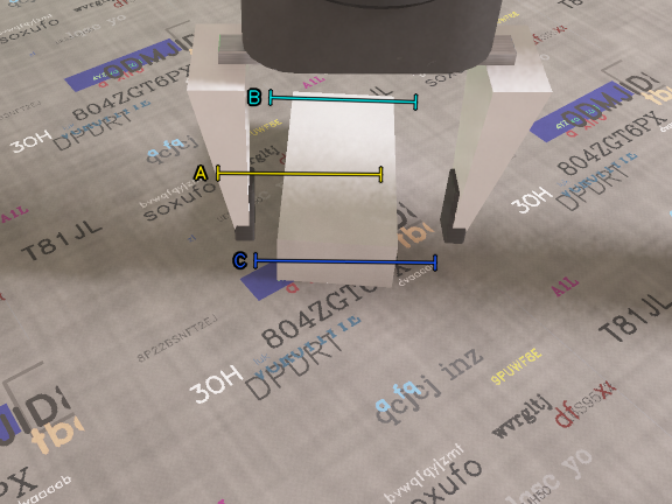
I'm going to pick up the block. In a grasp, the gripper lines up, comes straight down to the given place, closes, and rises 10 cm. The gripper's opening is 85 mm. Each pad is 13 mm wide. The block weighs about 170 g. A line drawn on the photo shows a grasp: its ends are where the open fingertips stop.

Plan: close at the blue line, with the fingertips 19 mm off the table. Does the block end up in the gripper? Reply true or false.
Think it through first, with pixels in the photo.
Open fingertips: [255, 260] and [435, 262]
Way in: clear.
The fingers overlap it by 11 mm from their tips.
Width at the pads: 55 mm
Once gripped, the pads press on it head-on.
Weight: about 170 g
Center of mass: [338, 182], 56 mm horizontally from the middle of where it's gripped
The pads can hold that.
Answer: true
